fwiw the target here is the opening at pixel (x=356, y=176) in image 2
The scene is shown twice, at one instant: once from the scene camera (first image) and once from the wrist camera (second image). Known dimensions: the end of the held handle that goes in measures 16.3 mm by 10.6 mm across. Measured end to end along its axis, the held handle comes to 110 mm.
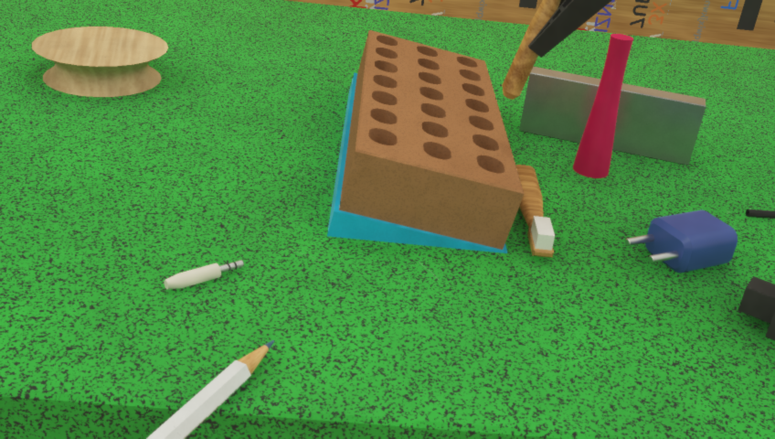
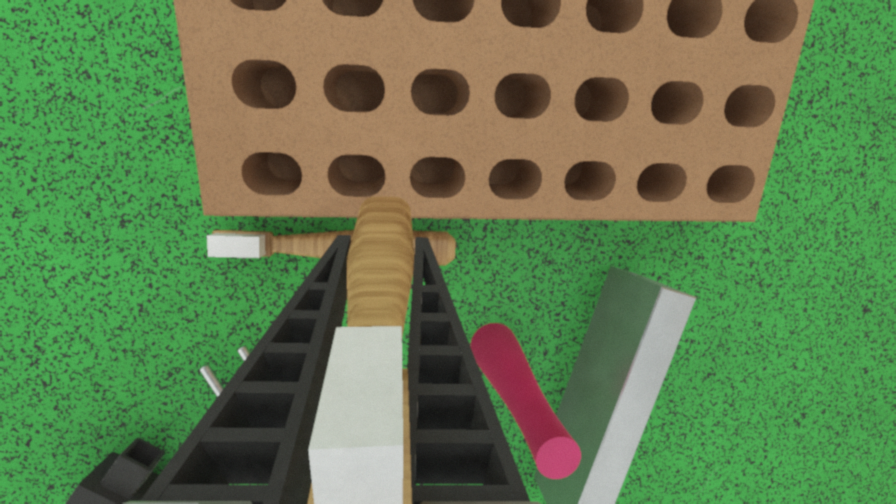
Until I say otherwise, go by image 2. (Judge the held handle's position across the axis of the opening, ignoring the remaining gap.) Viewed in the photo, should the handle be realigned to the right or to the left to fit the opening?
Left
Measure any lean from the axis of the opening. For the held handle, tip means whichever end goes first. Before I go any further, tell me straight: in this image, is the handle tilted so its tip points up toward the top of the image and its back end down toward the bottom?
Yes
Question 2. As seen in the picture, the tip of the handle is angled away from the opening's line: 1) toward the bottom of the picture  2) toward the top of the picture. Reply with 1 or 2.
2
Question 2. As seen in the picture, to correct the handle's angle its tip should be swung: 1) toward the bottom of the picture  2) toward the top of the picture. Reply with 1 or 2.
1
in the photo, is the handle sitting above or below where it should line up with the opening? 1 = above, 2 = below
2
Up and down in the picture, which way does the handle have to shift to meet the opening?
Up
